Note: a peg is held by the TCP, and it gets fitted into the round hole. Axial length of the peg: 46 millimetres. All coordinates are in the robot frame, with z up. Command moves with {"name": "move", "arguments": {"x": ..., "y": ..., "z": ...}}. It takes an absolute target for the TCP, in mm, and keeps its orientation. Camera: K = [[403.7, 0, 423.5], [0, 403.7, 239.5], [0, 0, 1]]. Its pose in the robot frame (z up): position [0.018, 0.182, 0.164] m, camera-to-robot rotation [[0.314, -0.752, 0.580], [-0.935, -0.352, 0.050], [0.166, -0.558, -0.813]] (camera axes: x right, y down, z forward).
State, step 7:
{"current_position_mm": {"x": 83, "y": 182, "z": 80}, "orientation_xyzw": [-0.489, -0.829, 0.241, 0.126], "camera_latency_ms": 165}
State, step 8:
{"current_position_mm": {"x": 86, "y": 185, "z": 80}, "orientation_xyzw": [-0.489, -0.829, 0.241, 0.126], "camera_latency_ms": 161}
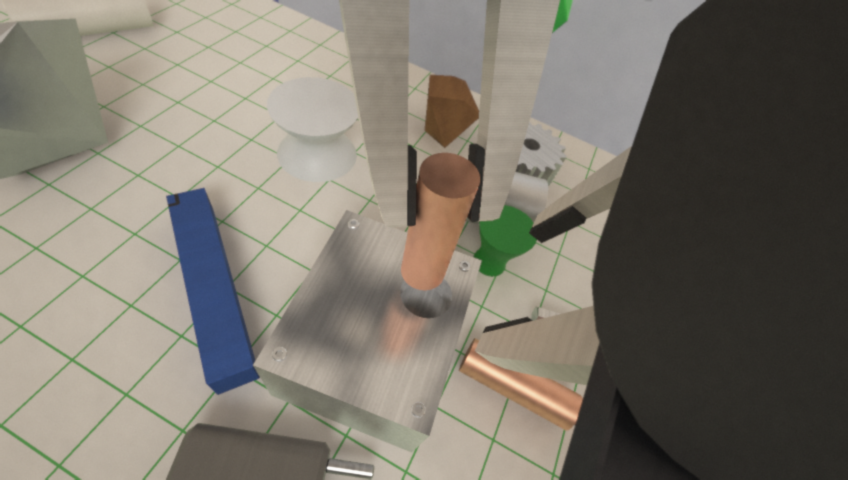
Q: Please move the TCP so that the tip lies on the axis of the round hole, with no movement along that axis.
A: {"name": "move", "arguments": {"x": 85, "y": 181, "z": 80}}
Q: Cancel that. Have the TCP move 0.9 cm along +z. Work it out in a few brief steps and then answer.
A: Now at {"x": 86, "y": 185, "z": 80}
Move by {"x": 0, "y": 0, "z": 9}
x: 86 + 0 = 86
y: 185 + 0 = 185
z: 80 + 9 = 89
=> {"name": "move", "arguments": {"x": 86, "y": 185, "z": 89}}
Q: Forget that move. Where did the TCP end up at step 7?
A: {"x": 83, "y": 182, "z": 80}
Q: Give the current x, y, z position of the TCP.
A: {"x": 86, "y": 185, "z": 80}
